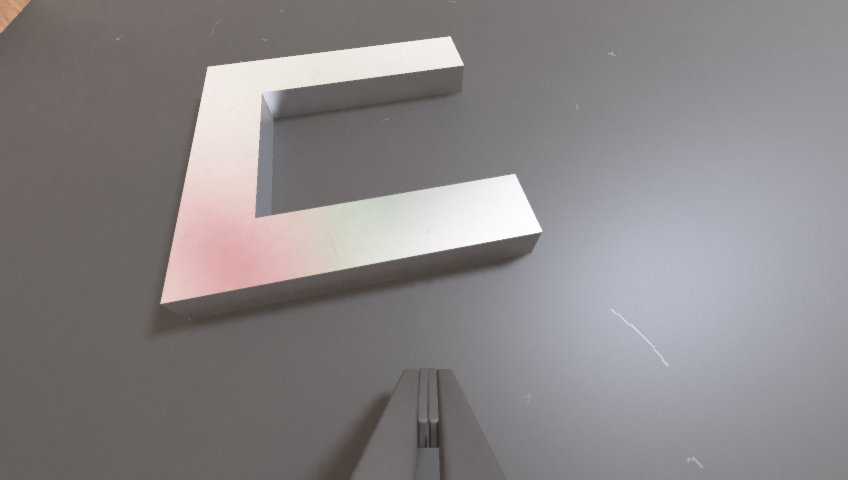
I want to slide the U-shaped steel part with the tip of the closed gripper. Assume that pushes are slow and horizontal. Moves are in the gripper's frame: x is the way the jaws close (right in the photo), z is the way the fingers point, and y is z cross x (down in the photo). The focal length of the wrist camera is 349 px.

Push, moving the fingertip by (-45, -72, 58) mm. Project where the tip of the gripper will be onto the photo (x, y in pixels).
(321, 147)

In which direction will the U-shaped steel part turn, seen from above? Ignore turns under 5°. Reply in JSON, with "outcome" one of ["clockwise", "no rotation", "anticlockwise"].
{"outcome": "no rotation"}

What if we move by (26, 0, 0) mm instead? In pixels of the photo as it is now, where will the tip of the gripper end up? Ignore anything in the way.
(519, 379)

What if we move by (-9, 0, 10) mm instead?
(400, 361)

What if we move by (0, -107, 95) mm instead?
(428, 87)

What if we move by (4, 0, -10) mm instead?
(444, 399)

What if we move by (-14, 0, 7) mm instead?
(381, 366)
